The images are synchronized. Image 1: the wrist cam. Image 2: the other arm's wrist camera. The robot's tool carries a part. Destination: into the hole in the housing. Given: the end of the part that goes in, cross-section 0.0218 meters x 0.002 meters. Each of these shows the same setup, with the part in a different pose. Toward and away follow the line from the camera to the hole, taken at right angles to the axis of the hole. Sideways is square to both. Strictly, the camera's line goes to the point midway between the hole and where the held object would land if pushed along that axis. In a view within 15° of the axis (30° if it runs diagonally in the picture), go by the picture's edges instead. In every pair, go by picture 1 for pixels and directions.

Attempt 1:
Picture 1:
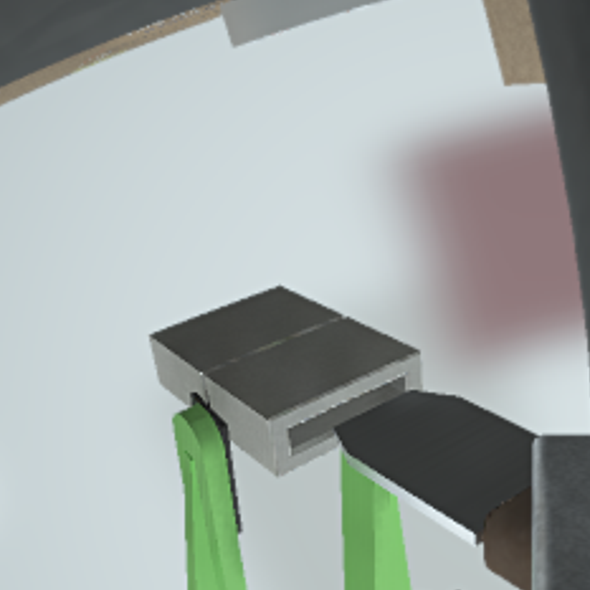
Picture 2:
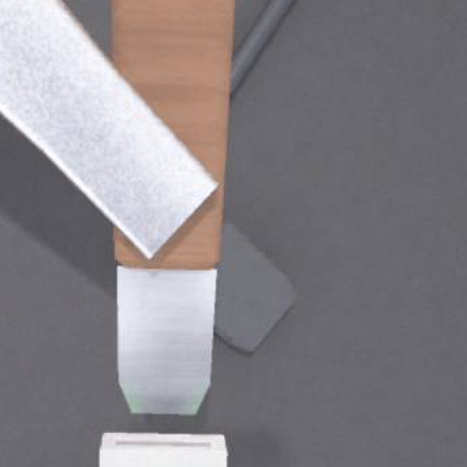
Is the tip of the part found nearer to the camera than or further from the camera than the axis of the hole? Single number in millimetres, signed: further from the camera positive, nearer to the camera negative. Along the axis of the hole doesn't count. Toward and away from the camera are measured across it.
-2

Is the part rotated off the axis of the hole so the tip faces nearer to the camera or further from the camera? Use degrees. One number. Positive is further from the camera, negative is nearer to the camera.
0

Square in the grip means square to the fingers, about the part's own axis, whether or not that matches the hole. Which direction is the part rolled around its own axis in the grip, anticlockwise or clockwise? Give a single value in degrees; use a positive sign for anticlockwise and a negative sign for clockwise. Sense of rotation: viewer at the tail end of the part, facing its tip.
0

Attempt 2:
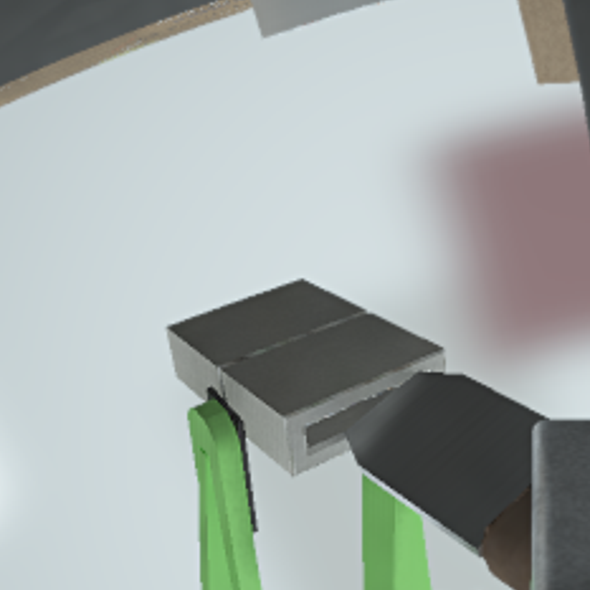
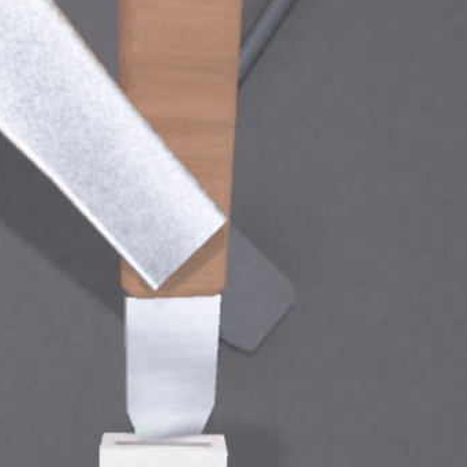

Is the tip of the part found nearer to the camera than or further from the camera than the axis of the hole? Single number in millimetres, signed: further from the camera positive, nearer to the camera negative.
0

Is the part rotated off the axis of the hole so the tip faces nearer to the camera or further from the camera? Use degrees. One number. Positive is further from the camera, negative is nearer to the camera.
0

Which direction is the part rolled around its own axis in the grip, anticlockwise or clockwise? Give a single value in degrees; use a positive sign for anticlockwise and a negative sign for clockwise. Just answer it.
+18

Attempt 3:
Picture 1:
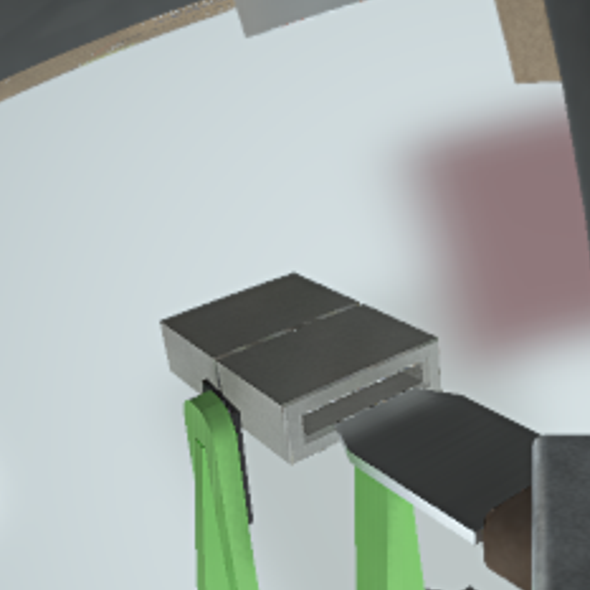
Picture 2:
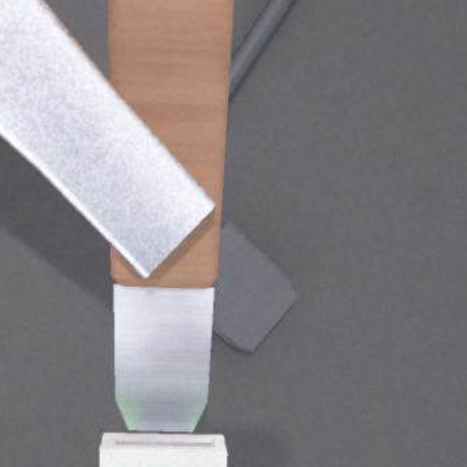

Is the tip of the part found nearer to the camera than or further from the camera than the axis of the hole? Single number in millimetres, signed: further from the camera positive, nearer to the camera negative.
-1

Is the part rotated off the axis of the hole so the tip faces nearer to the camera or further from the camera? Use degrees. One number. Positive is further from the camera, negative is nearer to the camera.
0

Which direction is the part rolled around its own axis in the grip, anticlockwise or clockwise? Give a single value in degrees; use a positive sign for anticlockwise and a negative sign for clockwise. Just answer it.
0

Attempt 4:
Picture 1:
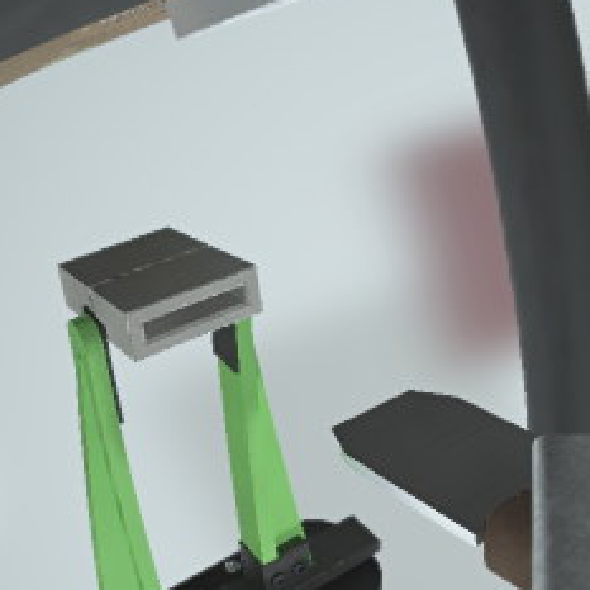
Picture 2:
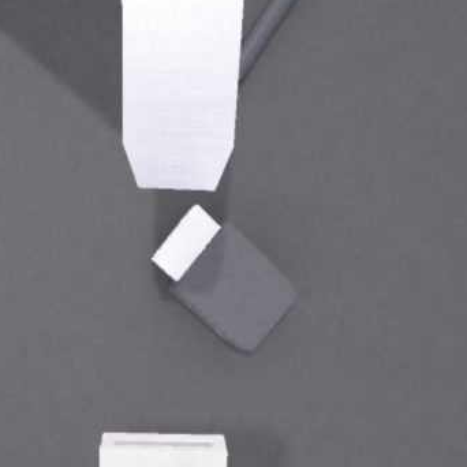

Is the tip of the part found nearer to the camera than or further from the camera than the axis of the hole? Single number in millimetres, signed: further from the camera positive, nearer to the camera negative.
+2

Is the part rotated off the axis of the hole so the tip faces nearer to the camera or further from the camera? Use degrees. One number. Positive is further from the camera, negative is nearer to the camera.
0

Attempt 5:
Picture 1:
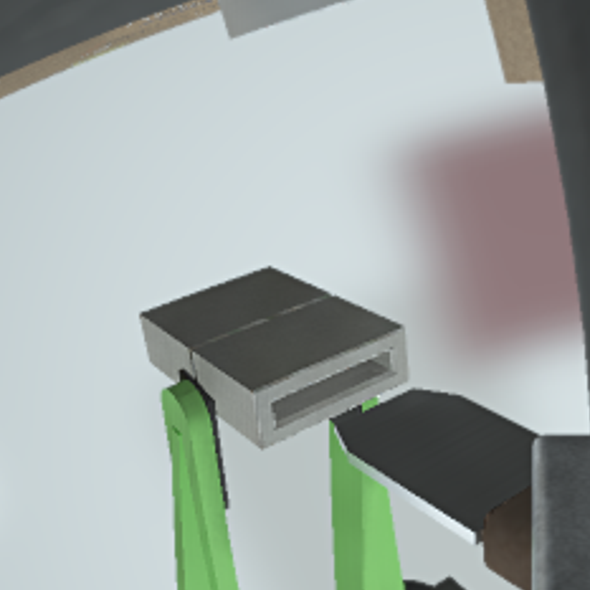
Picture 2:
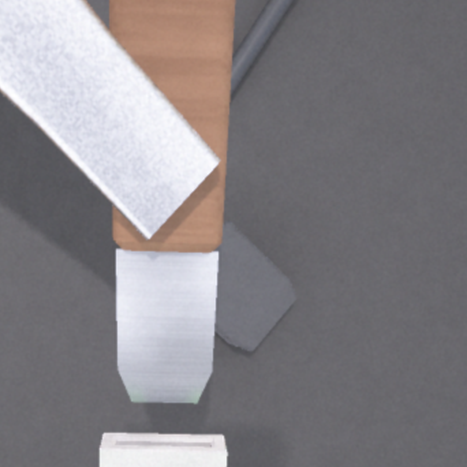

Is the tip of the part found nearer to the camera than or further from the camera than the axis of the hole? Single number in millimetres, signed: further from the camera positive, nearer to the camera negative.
0

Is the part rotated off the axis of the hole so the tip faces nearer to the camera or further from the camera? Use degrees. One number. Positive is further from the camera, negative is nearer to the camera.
0

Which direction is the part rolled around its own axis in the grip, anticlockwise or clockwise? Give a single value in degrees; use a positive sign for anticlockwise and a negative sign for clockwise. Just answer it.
0
